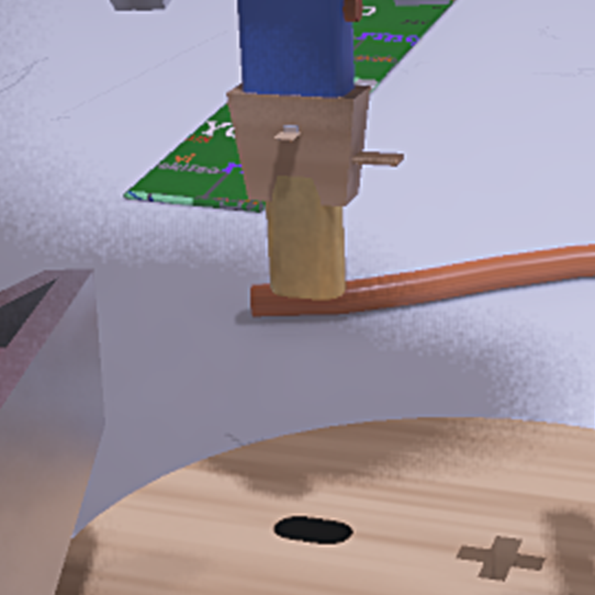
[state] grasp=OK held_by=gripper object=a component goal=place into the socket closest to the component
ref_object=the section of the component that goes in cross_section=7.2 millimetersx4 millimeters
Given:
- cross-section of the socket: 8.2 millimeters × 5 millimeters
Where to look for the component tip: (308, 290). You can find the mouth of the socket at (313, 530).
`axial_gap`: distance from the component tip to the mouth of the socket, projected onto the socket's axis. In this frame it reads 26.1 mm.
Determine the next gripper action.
Shift the component 1.9 mm farther from the camera. Then push it straight in.
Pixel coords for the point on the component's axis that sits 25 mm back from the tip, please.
(295, 16)
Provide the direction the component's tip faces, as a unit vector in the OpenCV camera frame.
[0.03, 0.91, 0.42]
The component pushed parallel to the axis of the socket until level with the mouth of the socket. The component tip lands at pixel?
(313, 539)
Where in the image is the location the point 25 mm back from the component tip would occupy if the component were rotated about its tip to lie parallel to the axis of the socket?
(302, 14)
